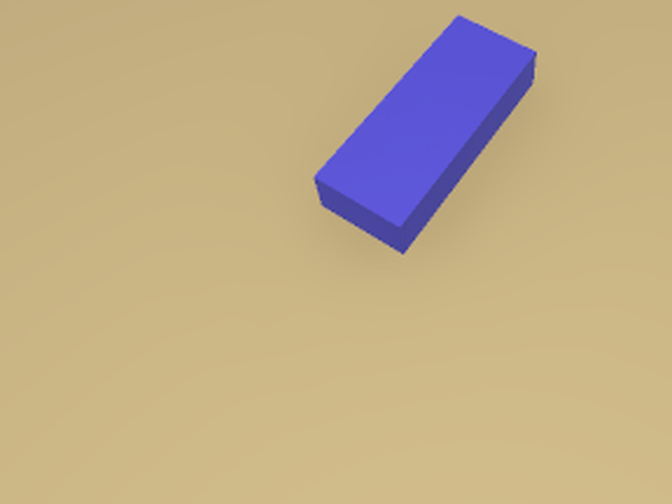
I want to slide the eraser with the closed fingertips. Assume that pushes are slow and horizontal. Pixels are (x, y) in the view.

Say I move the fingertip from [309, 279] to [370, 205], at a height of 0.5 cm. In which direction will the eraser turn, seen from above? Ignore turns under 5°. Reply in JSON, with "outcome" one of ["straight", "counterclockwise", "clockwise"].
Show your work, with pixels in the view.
In the view, it goes mostly up.
The center of mass is at [432, 126].
The push's line passes through the center of mass.
Pushing up, through the center of mass, slides it with almost no turn.
Answer: {"outcome": "straight"}
